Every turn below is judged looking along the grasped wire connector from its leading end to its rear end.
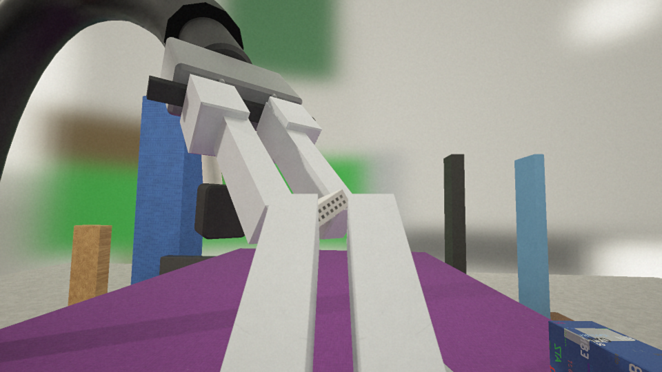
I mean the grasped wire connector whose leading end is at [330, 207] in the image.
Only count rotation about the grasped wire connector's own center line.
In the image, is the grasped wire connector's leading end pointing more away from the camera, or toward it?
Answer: Toward
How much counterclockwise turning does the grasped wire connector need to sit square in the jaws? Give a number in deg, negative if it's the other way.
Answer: -28
